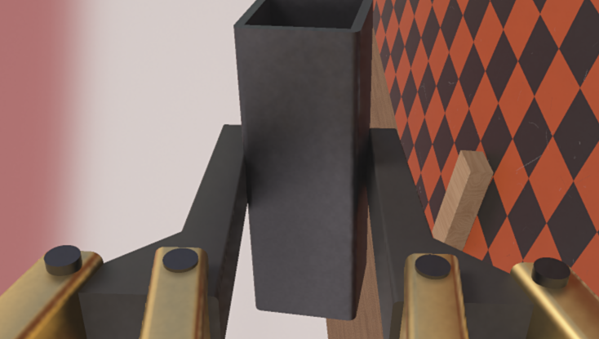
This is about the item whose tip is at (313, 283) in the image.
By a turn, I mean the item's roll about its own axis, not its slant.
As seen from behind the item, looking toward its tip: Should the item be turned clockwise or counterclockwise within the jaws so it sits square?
Counterclockwise
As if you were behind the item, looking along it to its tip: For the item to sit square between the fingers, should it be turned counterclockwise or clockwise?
Counterclockwise
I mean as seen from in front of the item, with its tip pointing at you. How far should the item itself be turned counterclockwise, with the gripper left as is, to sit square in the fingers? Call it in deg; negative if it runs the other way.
-10.2
